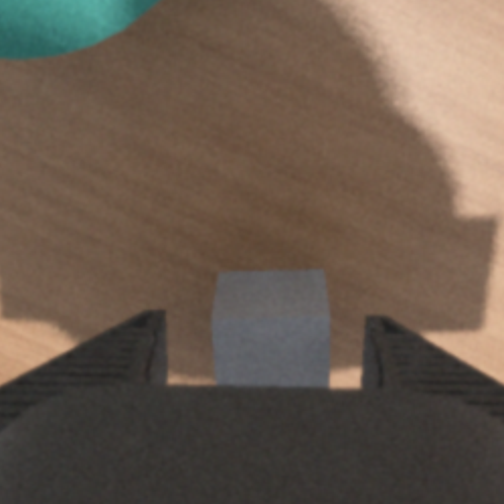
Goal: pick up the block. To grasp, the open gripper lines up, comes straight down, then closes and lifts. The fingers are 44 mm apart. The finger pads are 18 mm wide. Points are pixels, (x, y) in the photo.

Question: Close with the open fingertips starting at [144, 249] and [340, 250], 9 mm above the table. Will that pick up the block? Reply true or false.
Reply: false
